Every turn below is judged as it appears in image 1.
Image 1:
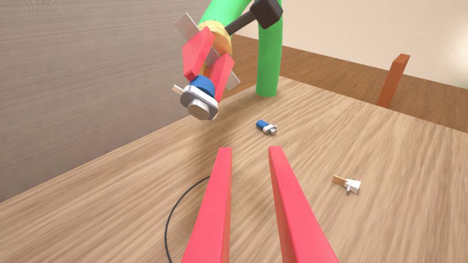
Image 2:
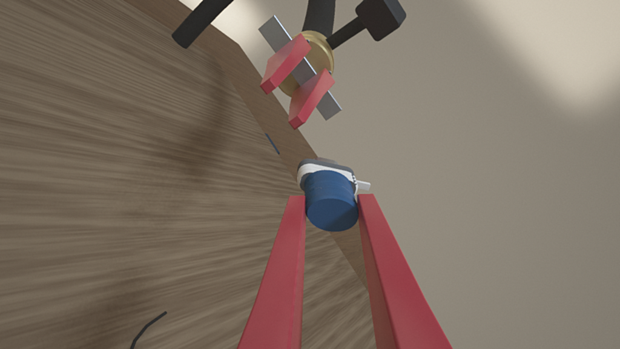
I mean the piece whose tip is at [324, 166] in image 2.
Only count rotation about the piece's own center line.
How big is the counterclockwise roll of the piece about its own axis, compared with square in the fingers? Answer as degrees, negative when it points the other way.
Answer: 16
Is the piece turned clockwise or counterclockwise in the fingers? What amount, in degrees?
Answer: 16° counterclockwise
